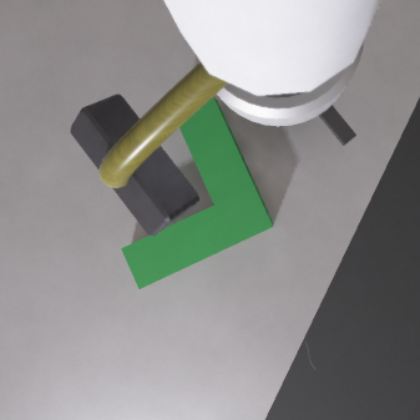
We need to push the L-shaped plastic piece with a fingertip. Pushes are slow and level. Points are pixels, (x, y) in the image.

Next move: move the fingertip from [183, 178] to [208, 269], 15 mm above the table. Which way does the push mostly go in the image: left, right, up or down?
down

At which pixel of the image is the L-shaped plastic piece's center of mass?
[206, 201]

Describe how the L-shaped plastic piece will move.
It slides, and turns counterclockwise by about 15° (seen from above).
